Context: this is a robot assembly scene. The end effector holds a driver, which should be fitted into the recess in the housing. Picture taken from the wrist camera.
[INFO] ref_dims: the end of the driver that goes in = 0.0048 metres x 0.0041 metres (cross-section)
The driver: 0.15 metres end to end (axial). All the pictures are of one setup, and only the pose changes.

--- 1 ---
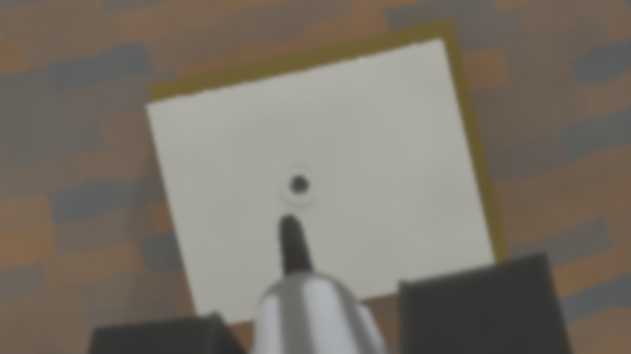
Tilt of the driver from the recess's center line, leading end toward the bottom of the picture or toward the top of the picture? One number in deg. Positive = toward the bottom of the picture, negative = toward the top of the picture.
2
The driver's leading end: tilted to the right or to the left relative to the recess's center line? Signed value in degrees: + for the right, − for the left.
-8

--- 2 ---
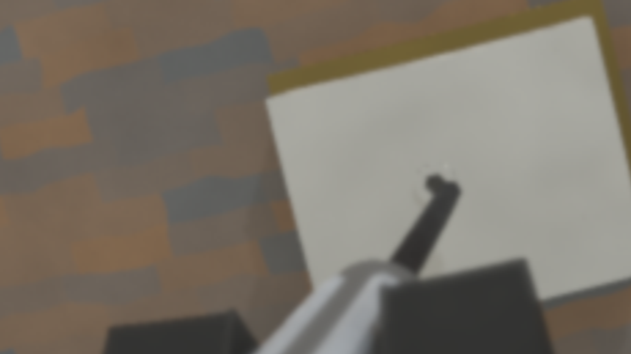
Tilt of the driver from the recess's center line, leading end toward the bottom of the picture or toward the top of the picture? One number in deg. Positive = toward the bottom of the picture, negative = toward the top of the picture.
1
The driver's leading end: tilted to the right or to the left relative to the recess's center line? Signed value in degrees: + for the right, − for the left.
2

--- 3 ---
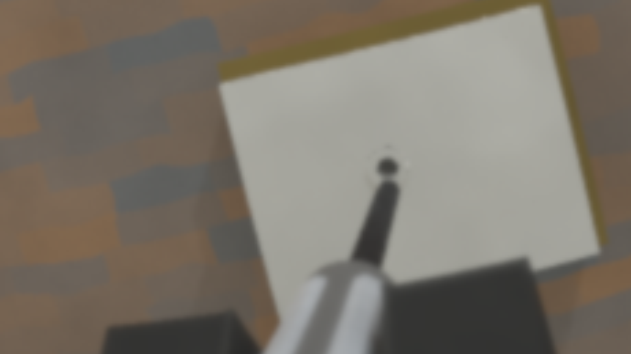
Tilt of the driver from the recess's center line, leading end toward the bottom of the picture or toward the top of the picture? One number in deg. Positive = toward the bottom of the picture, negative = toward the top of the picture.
0
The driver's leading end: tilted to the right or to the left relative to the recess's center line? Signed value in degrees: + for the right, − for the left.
0

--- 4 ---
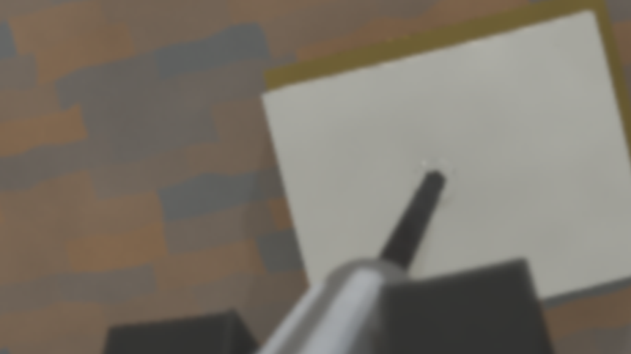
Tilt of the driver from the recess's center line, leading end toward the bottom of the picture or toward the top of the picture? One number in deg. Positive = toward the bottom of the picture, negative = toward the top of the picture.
0
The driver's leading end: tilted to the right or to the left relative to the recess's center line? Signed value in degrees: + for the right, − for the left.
0

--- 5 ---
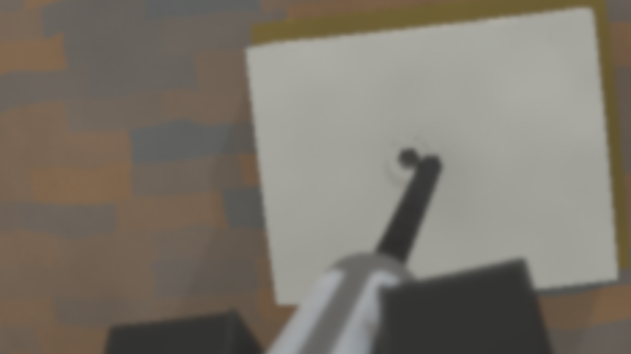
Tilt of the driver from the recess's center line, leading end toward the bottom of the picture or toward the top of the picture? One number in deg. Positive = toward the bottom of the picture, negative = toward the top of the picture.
-1
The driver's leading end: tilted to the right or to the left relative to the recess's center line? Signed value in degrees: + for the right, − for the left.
0

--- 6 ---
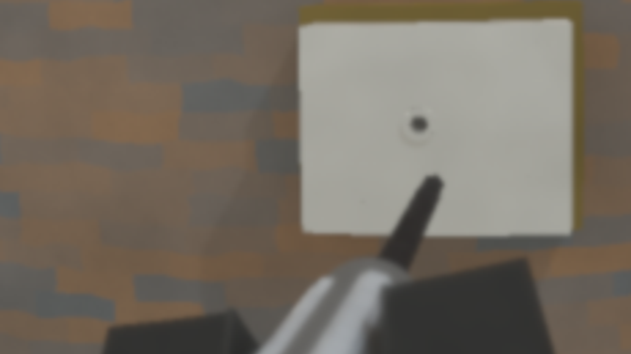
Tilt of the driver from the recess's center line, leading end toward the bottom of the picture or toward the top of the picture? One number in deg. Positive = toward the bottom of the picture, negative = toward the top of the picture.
2
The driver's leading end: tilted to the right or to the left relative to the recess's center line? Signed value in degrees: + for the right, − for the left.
1

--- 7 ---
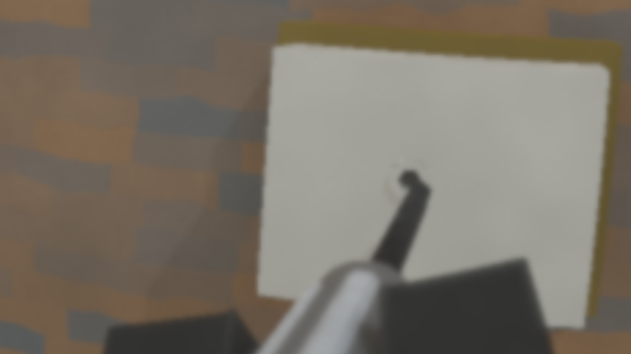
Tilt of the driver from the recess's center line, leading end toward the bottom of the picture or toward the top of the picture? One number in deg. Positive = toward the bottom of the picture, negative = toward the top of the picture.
1
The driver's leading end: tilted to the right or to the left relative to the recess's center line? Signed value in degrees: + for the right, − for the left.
-1
